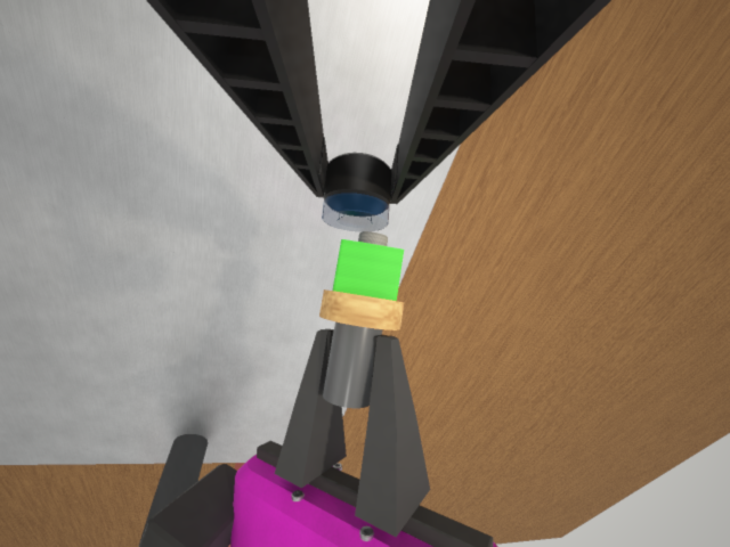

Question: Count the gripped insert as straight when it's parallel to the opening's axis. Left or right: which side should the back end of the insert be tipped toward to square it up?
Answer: Right
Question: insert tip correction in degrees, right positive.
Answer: -5
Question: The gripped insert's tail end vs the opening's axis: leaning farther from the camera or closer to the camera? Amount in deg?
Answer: 4° farther
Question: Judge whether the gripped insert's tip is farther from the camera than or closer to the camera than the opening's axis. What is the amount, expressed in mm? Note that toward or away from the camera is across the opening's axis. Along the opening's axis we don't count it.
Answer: 11.2 mm farther
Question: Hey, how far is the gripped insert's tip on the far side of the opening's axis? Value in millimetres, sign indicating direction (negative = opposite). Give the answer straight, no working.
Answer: 11.2
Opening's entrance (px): (355, 222)
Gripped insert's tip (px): (373, 235)
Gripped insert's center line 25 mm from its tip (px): (364, 290)
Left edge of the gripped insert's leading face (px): (360, 232)
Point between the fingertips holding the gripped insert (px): (355, 332)
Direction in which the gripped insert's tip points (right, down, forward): [0.16, -0.98, 0.09]
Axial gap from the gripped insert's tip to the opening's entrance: 1.6 mm
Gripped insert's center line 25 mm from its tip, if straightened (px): (369, 290)
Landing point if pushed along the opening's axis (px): (374, 231)
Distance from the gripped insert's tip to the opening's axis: 14.0 mm
